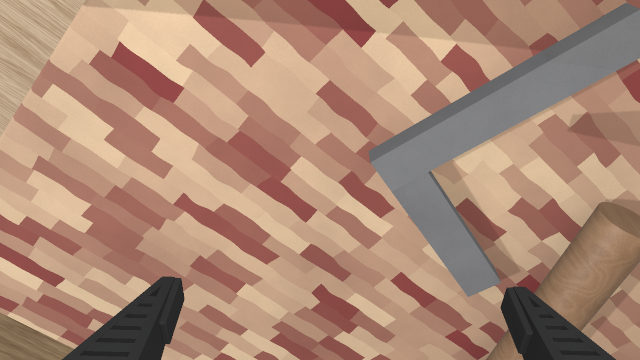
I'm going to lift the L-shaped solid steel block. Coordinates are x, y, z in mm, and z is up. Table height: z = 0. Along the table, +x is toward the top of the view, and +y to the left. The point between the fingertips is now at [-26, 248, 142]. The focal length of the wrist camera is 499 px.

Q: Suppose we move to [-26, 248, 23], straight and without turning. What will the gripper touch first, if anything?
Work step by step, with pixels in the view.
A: Path of the gripper's tip: [343, 292] to [336, 125]
Height above the table: 142 mm to 23 mm
Nothing is in the way.
Answer: Nothing

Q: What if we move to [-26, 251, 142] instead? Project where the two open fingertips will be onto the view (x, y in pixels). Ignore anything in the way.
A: [173, 287] and [493, 296]

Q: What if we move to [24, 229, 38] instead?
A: [267, 33] and [496, 40]
